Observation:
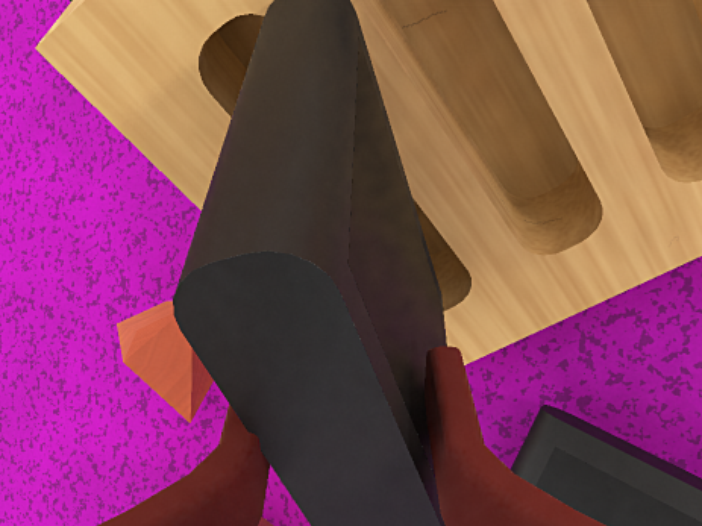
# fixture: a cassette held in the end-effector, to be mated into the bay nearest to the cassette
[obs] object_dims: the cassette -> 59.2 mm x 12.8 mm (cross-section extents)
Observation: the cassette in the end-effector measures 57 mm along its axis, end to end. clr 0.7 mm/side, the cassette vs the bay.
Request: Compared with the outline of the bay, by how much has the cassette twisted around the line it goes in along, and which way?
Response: Clockwise, 18°.
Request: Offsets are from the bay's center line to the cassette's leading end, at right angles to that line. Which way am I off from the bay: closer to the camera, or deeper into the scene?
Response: Closer to the camera.
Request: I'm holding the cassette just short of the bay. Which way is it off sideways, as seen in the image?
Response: Right.
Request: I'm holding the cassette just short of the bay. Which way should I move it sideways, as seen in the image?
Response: Left.
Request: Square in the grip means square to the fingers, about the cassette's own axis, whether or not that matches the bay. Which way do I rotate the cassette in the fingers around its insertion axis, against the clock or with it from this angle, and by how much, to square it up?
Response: With the clock, 18°
